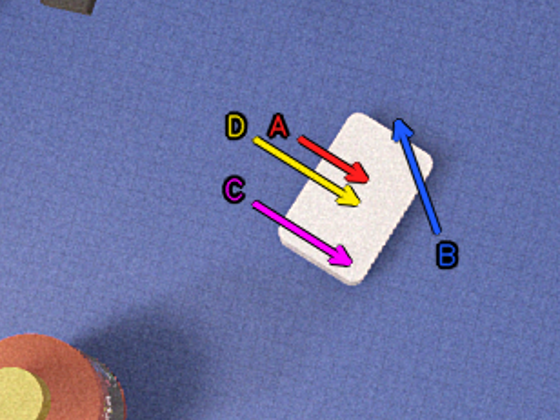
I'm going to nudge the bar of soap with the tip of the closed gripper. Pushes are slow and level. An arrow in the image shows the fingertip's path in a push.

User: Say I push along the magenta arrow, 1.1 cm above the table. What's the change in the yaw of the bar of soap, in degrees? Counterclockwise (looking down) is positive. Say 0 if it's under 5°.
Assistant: 45

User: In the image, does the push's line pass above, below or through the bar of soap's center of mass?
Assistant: Below it

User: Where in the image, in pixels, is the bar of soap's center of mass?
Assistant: (355, 199)

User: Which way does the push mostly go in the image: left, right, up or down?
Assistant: right

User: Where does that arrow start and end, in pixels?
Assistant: From (255, 204) to (347, 262)
